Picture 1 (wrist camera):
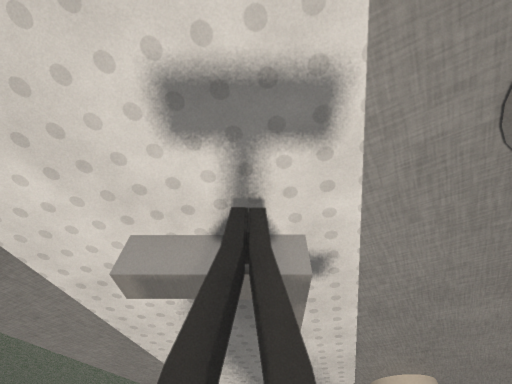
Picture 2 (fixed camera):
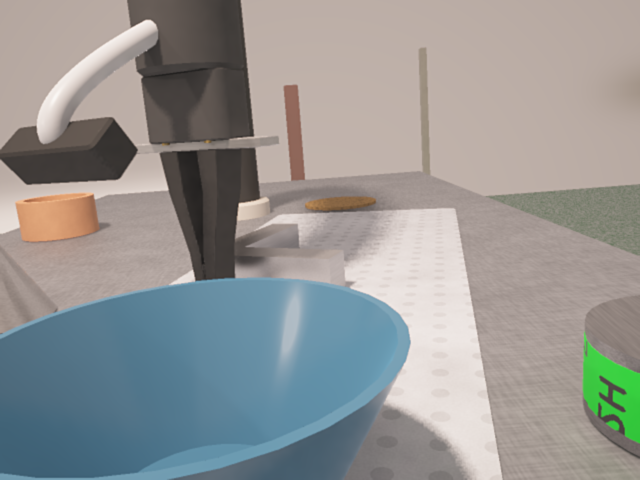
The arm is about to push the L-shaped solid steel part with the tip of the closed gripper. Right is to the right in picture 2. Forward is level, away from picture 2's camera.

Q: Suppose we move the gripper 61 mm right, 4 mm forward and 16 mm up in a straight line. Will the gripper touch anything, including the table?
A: Yes
